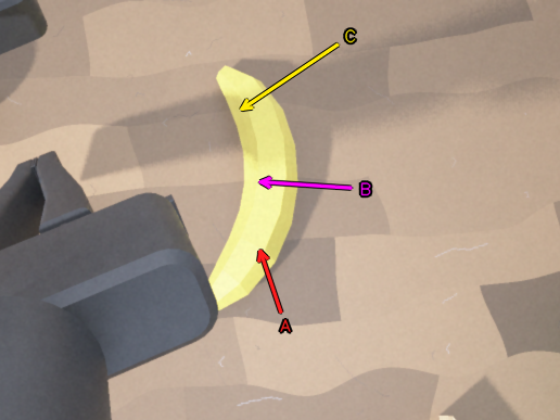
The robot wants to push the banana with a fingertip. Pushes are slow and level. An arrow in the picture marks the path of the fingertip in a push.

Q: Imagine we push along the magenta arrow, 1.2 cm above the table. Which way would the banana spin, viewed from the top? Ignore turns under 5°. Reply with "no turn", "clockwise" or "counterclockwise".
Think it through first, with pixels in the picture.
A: The push goes from (350, 187) to (260, 181).
In the picture, it goes mostly left.
The center of mass is at (257, 182).
The push's line passes through the center of mass.
Pushing left, through the center of mass, slides it with almost no turn.
Answer: no turn
